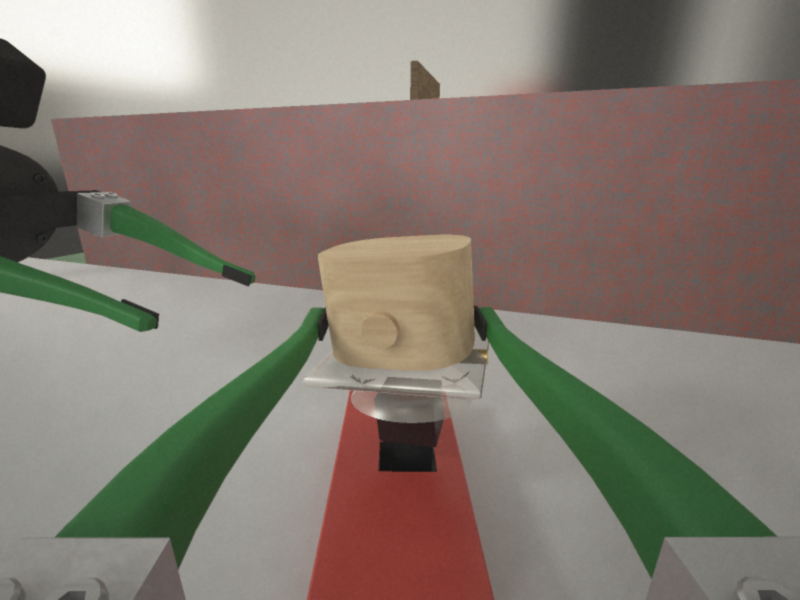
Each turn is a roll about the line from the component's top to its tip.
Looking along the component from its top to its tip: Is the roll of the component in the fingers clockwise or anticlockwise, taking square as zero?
Clockwise
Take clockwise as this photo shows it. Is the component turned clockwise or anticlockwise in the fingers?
Clockwise
